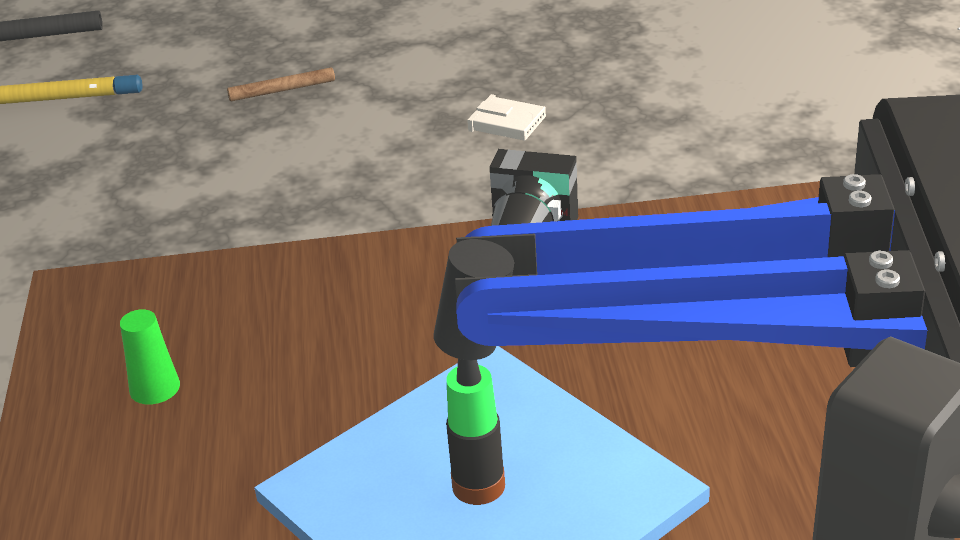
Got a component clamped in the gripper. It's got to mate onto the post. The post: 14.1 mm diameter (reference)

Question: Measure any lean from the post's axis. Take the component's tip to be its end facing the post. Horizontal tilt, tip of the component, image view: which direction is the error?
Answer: Left
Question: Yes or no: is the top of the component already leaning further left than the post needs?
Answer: no
